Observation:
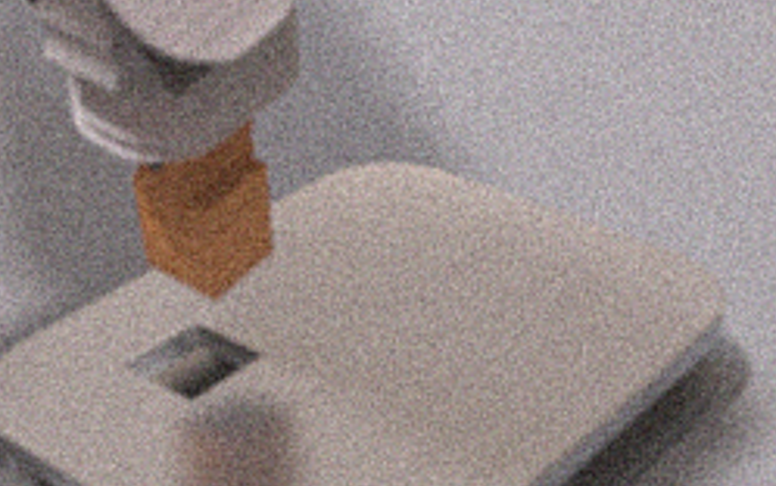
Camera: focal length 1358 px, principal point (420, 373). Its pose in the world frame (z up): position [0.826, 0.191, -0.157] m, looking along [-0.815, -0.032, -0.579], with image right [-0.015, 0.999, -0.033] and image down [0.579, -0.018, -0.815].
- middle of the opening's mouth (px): (194, 360)
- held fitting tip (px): (211, 260)
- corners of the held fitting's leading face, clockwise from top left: (150, 266), (207, 221), (271, 254), (215, 302)
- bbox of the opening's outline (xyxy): [123, 322, 264, 402]
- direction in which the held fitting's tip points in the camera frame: [-0.02, 0.67, 0.74]
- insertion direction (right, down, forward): [0.03, 0.81, 0.58]
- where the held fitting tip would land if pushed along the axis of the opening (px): (222, 341)
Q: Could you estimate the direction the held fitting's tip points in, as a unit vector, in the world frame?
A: [-0.22, -0.06, -0.97]
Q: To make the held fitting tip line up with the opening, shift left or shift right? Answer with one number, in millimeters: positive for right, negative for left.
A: -3.8
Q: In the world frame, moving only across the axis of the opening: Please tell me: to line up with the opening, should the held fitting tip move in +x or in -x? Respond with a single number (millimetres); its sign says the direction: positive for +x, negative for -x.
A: 4.2
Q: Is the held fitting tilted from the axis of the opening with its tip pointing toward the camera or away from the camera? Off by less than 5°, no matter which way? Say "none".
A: away
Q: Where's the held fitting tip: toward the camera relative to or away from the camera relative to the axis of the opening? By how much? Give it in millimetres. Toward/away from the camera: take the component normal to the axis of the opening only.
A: away, 3.5 mm
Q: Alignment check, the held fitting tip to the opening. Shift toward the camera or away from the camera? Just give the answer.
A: toward
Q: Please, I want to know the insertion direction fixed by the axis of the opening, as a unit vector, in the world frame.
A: [0.00, 0.00, -1.00]
